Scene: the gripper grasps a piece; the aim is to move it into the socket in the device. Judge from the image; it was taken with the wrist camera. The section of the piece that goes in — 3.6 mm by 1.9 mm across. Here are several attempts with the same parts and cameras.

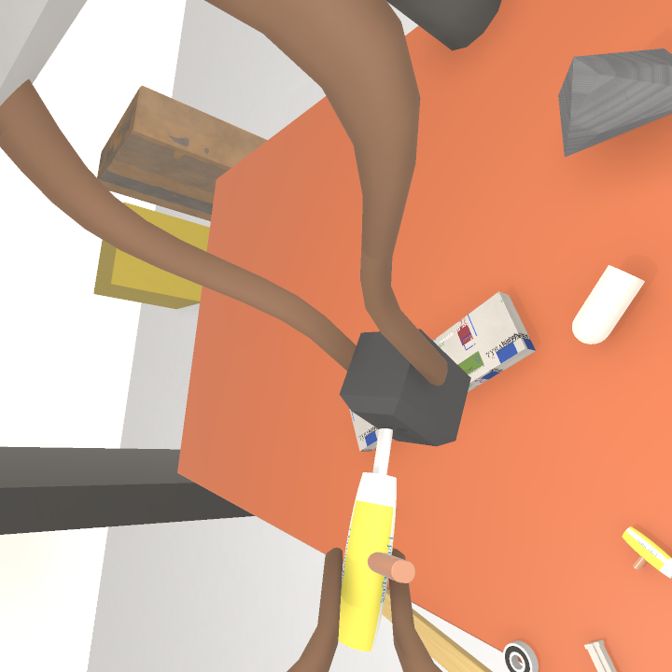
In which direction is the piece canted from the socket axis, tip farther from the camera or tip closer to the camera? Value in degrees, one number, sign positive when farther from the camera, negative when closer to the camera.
-5

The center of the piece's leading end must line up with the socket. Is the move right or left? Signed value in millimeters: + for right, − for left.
2.3

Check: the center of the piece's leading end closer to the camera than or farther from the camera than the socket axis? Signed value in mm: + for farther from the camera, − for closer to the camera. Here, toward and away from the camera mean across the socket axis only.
1.7

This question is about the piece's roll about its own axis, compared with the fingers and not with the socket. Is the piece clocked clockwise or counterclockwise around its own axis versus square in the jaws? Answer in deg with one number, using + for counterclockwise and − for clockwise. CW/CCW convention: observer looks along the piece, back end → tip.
-27
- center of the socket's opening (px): [398, 429]
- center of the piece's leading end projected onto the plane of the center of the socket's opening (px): [386, 428]

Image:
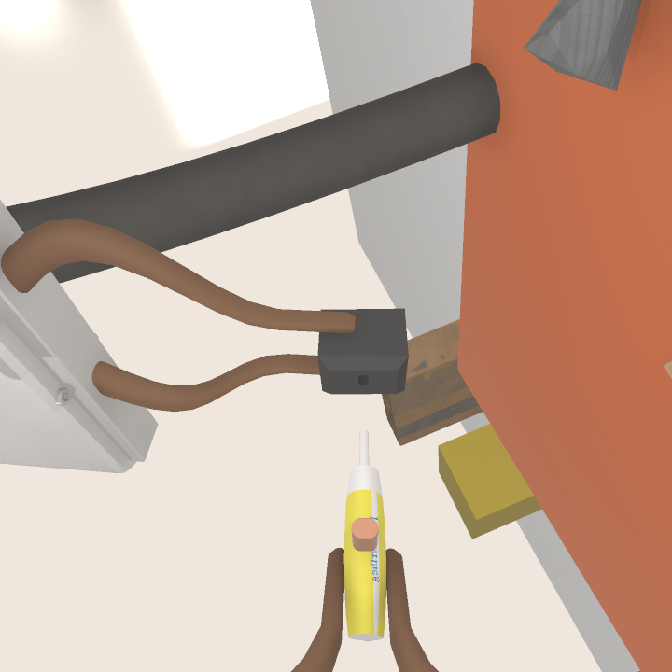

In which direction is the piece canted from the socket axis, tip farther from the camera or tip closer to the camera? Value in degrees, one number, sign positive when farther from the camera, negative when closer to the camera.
0

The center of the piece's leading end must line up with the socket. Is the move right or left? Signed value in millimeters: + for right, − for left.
0.0

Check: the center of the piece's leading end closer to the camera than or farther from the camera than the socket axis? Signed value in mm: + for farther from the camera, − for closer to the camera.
0.0

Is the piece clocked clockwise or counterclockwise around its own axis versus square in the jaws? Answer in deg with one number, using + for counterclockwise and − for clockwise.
0
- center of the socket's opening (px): [363, 380]
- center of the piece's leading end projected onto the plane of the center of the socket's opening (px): [363, 380]

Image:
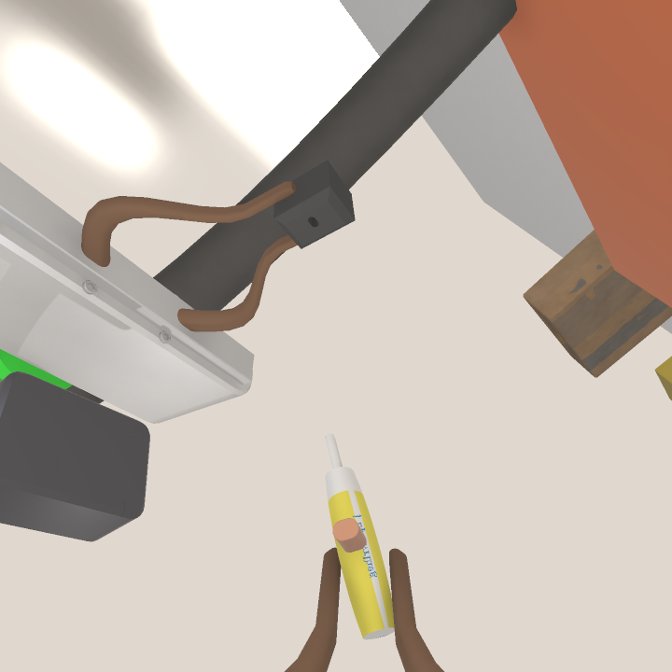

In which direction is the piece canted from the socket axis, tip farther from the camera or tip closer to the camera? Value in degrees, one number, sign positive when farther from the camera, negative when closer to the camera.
1

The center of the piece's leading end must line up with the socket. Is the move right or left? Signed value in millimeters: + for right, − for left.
-1.1

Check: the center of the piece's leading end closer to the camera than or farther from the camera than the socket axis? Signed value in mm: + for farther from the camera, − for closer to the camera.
1.9

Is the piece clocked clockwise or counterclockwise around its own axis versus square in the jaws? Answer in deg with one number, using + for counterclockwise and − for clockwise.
9
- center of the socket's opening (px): [313, 222]
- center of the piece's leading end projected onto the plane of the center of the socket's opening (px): [317, 227]

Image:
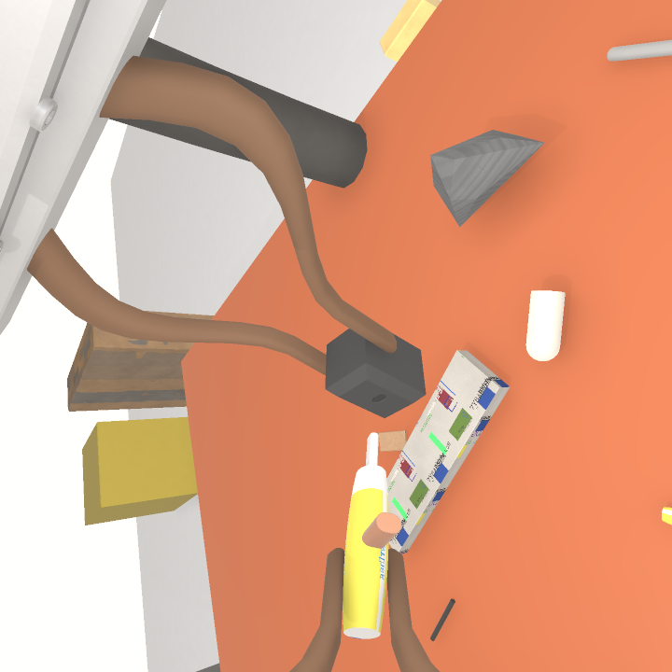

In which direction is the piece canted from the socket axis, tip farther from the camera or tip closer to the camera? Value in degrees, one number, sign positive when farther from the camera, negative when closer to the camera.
4

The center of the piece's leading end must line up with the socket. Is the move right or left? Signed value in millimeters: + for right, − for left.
1.7

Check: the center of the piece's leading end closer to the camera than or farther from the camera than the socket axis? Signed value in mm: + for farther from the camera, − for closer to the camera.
-5.6
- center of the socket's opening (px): [379, 398]
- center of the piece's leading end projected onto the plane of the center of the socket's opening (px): [371, 386]

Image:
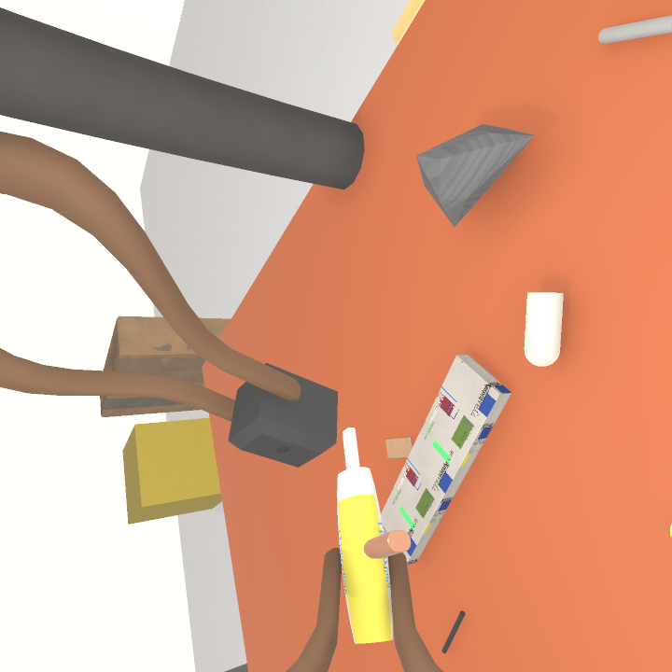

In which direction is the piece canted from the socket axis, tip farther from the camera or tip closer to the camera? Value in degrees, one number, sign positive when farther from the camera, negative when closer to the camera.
-7

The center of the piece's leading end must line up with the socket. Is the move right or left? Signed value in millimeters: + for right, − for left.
-13.6

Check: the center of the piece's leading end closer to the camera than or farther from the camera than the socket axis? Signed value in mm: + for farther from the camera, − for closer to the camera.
-11.9

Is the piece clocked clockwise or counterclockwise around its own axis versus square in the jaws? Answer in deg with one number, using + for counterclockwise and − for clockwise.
-28
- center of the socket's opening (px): [283, 450]
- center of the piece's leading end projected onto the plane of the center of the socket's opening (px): [348, 428]

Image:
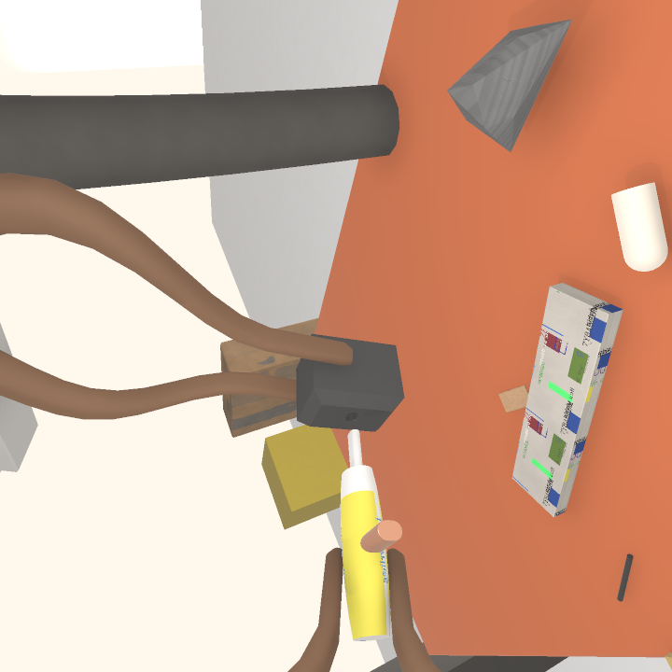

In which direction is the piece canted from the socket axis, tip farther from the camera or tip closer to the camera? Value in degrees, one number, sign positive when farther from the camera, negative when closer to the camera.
0

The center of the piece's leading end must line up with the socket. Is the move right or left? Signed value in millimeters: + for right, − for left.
0.0

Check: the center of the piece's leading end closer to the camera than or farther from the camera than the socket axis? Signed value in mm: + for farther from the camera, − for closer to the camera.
0.0

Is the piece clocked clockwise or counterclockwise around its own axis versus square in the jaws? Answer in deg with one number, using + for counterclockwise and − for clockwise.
-20
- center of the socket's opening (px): [351, 417]
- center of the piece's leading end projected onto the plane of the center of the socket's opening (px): [352, 417]
